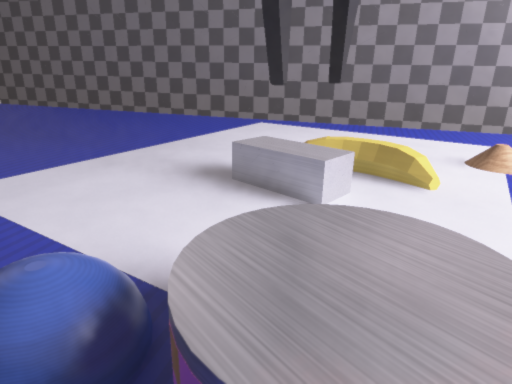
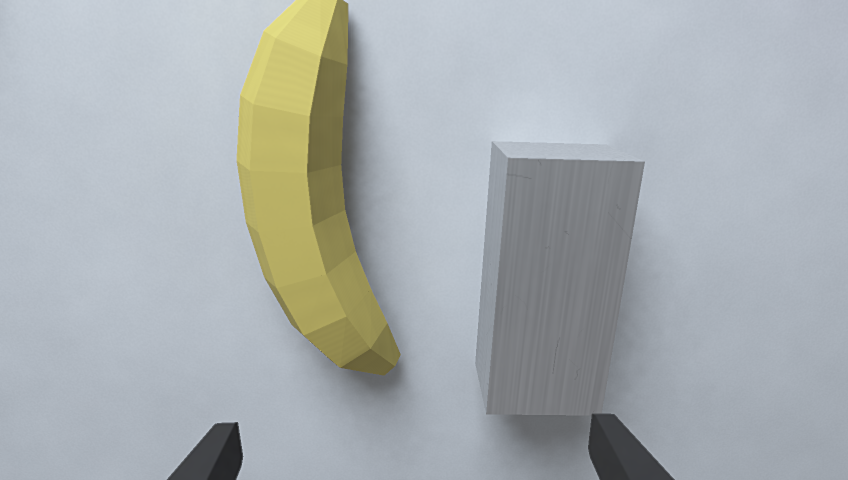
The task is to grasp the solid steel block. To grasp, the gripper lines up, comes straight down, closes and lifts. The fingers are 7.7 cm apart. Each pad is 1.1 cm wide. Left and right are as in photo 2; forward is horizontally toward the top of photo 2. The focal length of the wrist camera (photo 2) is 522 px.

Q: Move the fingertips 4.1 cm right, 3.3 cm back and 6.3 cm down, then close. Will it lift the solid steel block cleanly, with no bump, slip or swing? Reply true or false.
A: false

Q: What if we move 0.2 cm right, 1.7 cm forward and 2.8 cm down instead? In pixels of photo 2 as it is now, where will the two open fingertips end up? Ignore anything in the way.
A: (274, 309) and (569, 303)

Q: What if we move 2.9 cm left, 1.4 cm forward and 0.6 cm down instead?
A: (109, 373) and (459, 365)

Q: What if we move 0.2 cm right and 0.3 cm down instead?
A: (254, 428) and (593, 420)
